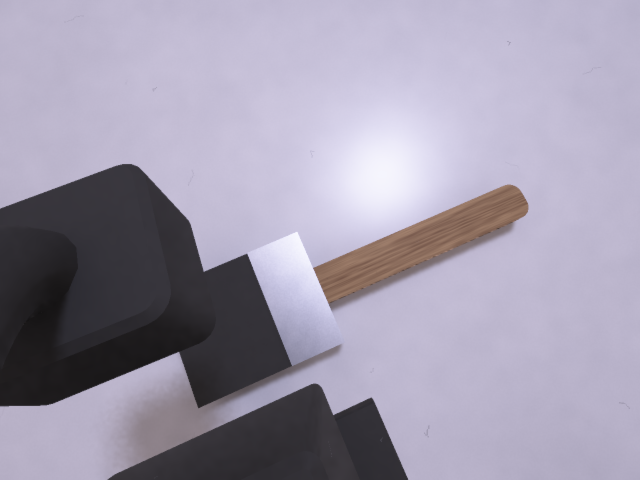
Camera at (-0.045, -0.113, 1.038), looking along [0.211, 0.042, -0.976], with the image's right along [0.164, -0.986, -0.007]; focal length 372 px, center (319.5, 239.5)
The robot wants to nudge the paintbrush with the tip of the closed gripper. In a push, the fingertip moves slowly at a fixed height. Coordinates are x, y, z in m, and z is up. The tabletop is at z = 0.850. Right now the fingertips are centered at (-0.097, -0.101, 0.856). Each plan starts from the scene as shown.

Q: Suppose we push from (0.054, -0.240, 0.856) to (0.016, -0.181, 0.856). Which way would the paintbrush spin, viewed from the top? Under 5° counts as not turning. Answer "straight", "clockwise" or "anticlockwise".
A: straight

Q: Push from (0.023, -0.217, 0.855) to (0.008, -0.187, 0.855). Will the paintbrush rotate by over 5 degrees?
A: No
